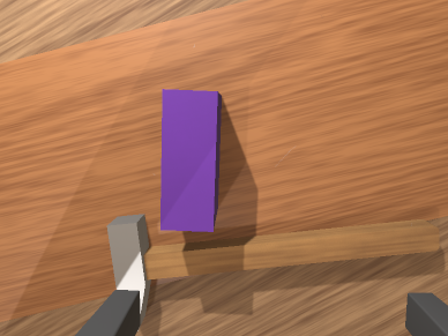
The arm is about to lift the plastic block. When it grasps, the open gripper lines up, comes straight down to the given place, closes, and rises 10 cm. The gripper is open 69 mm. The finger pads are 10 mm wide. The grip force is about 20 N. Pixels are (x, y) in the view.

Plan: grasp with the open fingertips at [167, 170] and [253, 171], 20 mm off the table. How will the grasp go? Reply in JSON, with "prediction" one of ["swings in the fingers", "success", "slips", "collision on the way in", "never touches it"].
{"prediction": "success"}
